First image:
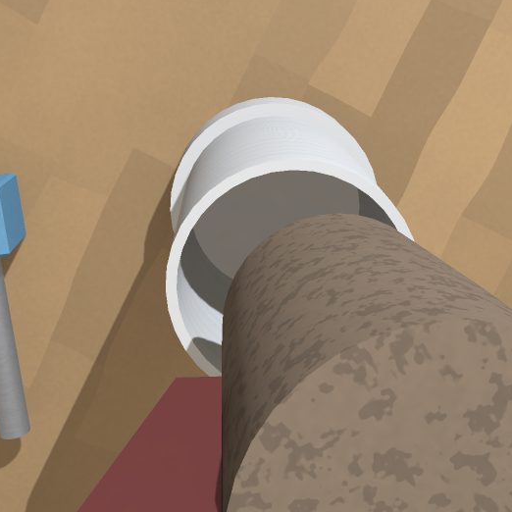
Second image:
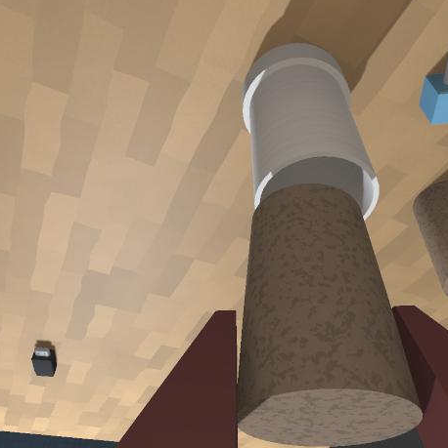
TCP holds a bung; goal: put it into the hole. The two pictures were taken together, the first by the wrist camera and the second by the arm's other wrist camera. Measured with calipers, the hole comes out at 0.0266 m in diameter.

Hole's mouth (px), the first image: (293, 285)
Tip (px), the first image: (334, 323)
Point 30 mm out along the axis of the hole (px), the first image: (321, 398)
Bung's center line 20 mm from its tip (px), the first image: (376, 402)
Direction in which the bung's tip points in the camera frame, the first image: [-0.09, -0.14, 0.99]
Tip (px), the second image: (306, 223)
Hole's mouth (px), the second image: (316, 201)
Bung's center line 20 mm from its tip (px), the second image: (314, 305)
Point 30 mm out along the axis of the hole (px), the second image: (340, 315)
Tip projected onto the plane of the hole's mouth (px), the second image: (301, 197)
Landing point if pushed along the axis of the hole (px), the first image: (325, 298)
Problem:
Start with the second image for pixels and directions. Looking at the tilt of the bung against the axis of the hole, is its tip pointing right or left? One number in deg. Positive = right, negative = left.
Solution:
3
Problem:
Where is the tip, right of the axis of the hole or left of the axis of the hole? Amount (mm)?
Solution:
3.1 mm left
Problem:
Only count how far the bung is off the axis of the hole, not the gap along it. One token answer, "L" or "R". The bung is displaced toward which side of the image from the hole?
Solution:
L
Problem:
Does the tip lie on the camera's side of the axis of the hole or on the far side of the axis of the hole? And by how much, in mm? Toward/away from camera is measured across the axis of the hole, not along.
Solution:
2.5 mm to the camera's side
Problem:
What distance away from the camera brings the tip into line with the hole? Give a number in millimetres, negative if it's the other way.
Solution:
2.5
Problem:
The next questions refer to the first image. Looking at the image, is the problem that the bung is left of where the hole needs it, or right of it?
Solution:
It's right of it.
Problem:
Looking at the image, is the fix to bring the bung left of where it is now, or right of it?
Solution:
The fix is to bring it left.
